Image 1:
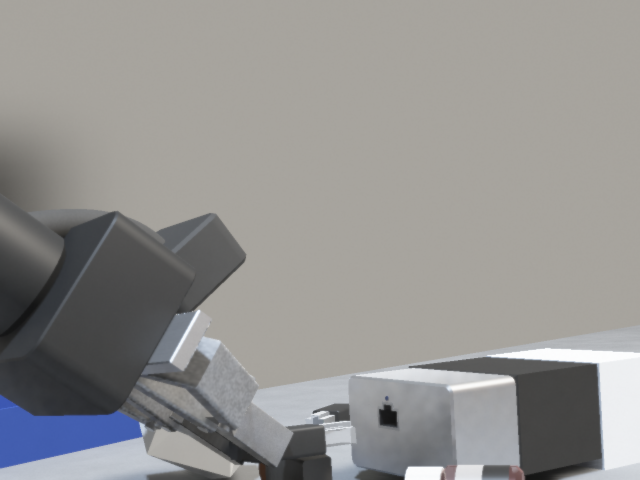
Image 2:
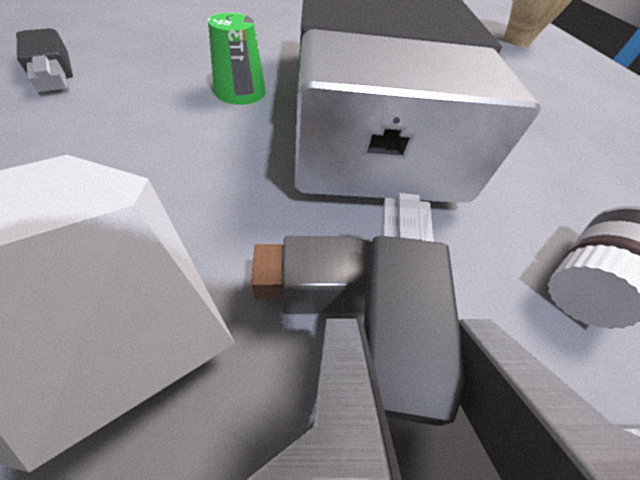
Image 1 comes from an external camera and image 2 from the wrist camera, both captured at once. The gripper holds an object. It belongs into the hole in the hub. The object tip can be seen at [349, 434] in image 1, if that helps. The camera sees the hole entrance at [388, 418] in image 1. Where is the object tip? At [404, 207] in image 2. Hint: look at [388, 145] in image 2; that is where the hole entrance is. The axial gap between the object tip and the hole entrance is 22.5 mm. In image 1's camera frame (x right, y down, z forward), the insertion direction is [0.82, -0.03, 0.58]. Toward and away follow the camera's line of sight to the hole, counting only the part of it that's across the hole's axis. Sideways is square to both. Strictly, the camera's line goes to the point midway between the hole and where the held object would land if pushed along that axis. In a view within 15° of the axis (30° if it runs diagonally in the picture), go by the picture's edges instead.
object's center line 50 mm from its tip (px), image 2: [410, 415]
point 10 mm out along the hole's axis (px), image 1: [369, 421]
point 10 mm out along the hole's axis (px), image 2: [393, 166]
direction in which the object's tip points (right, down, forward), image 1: [0.90, -0.04, 0.44]
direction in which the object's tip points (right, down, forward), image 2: [0.15, -0.79, 0.59]
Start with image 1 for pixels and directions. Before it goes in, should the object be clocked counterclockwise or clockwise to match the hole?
clockwise
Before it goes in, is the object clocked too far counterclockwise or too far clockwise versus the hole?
counterclockwise
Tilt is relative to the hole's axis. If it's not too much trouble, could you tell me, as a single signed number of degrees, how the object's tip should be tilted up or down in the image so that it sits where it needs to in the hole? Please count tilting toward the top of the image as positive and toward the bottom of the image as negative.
+1.7°
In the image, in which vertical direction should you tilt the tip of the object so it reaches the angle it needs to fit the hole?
Up
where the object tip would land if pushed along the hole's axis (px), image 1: [392, 427]
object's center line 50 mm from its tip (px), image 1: [236, 449]
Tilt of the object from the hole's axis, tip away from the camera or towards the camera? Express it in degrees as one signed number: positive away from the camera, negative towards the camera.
-8.9
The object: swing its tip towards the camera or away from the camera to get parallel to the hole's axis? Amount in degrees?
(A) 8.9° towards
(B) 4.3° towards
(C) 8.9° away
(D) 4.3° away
C
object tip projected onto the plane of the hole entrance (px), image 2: [392, 155]
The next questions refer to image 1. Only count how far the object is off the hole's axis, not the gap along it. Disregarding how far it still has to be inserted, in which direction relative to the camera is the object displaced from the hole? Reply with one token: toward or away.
toward
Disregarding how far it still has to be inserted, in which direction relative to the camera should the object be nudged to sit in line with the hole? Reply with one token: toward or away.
away
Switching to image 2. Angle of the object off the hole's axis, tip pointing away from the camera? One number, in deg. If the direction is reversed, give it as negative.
4.0
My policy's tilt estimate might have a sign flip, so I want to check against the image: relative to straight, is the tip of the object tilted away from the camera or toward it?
The tip is tilted away from the camera.
